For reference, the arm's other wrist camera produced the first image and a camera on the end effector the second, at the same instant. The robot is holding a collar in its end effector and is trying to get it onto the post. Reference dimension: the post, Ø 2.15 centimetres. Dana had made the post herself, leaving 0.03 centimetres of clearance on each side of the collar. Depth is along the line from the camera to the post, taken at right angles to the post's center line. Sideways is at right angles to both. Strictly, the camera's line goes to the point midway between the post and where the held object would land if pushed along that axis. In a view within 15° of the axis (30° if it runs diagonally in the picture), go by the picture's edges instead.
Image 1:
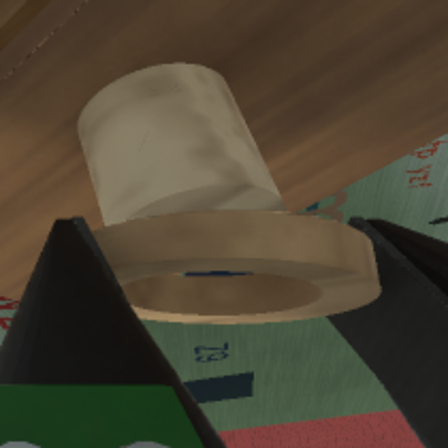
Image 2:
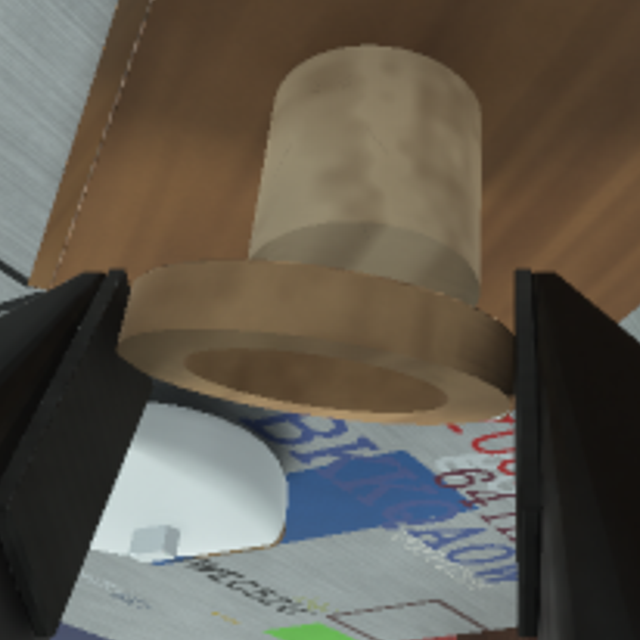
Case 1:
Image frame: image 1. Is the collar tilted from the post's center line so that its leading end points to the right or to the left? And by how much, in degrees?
13° right
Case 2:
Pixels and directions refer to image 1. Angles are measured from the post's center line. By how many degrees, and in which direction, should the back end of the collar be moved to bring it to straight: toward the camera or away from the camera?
10°, toward the camera
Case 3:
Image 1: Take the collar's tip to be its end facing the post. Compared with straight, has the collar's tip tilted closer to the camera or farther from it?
Closer to the camera.
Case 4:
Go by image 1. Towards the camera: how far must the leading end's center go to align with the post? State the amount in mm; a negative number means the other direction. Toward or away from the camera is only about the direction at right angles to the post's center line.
-5
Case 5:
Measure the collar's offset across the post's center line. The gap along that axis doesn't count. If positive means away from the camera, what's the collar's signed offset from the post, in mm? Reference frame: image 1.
-5 mm
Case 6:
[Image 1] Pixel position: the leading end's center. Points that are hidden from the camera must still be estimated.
(208, 253)
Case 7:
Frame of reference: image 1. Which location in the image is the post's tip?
(195, 231)
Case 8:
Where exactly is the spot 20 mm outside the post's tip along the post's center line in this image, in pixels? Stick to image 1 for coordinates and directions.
(250, 375)
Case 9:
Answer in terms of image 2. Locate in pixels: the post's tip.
(363, 290)
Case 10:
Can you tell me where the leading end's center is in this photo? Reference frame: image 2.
(328, 322)
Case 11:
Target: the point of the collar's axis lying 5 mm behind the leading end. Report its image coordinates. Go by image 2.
(318, 380)
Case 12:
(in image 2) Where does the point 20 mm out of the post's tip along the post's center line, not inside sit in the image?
(344, 500)
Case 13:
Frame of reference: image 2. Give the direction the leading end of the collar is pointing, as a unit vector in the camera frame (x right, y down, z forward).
[0.11, -0.92, 0.37]
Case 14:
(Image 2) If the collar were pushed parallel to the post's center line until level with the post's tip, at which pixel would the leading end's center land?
(334, 263)
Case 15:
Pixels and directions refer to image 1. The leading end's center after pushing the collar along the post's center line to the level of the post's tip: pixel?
(193, 213)
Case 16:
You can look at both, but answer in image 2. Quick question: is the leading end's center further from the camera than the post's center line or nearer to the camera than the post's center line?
nearer
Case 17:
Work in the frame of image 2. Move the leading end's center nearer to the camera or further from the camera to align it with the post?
further
